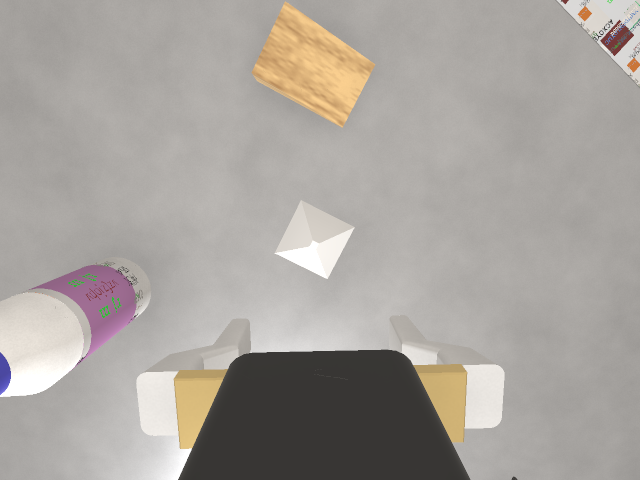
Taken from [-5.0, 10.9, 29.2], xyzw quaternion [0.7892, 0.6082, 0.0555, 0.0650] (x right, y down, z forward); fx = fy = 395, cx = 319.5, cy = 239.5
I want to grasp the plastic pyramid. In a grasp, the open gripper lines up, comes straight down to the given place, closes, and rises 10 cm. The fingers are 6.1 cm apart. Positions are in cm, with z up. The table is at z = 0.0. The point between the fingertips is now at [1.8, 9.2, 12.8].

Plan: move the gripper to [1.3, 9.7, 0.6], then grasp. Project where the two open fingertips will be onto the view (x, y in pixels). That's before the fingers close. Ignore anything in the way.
[281, 259] and [363, 257]

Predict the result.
It slips out of the fingers as they lift.
